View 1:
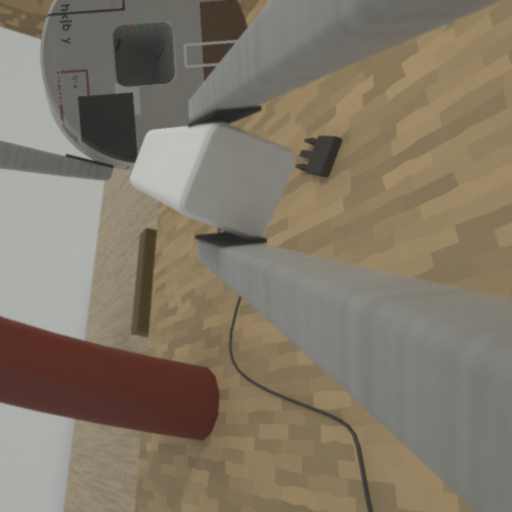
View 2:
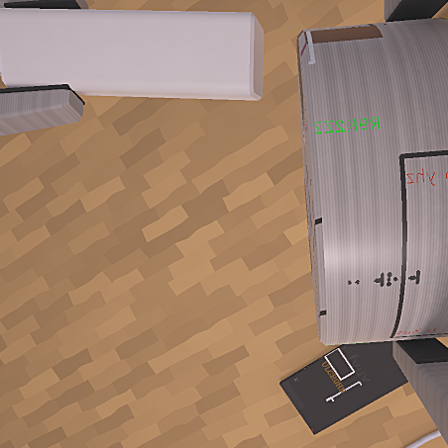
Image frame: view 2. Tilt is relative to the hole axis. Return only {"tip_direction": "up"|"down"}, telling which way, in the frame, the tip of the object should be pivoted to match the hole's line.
{"tip_direction": "up"}
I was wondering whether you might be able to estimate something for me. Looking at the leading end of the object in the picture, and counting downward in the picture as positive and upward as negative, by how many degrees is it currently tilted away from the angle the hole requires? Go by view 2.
+6.5°
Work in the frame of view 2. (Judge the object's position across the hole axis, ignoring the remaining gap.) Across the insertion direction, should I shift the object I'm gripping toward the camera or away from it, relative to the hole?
I should shift it toward the camera.
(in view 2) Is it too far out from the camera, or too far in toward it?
Too far out from the camera, 18.5 mm.
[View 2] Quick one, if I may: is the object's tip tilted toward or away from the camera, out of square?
Toward
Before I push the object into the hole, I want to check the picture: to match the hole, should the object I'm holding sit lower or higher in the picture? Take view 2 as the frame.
lower
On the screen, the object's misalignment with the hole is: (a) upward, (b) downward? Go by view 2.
(a) upward
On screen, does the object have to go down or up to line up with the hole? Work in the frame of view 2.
Down
